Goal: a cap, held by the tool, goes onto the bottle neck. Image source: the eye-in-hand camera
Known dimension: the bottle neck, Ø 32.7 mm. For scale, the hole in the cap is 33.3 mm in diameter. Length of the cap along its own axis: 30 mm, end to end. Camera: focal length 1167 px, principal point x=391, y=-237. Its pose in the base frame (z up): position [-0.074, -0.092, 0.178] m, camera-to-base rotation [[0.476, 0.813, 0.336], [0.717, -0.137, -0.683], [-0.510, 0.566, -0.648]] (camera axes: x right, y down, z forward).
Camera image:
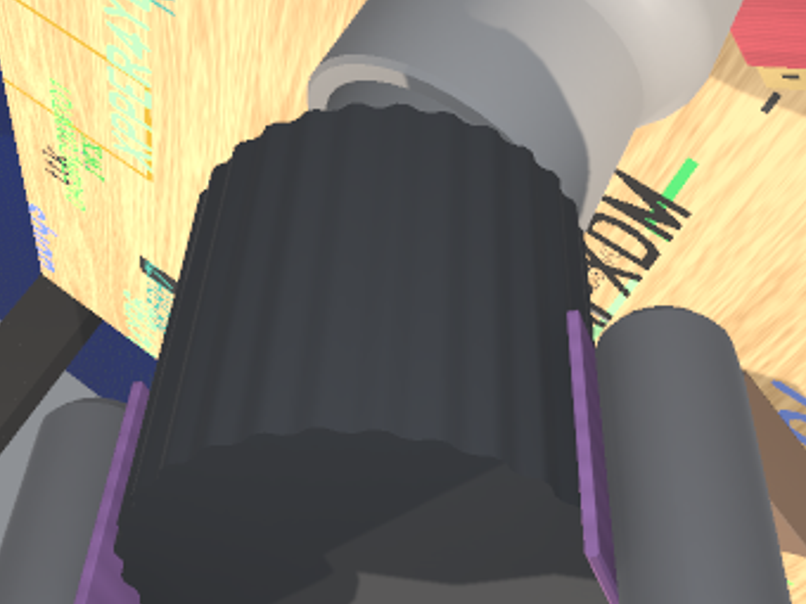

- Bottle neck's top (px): x=432, y=172
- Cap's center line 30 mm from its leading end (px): x=362, y=575
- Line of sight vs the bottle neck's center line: 64°
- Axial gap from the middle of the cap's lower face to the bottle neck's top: 9.5 mm
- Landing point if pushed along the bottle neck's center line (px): x=434, y=167
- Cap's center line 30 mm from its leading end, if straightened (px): x=202, y=546
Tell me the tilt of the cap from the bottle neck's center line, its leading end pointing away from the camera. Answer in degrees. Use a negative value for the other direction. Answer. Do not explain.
19
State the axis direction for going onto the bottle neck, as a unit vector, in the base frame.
[0.00, 0.00, -1.00]
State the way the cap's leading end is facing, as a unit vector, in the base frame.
[-0.08, -0.48, -0.87]
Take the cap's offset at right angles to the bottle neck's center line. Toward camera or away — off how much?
1.1 mm toward the camera.
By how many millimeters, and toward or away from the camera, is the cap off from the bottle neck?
1.1 mm toward the camera.
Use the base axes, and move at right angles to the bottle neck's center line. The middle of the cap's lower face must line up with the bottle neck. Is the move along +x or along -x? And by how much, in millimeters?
+x, 0.8 mm
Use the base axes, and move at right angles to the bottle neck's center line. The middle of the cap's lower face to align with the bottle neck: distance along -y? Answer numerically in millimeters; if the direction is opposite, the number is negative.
0.8
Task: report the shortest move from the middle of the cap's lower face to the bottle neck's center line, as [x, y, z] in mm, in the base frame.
[0.8, -0.8, 0.0]
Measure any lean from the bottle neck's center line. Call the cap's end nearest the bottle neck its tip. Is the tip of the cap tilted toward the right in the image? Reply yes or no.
no
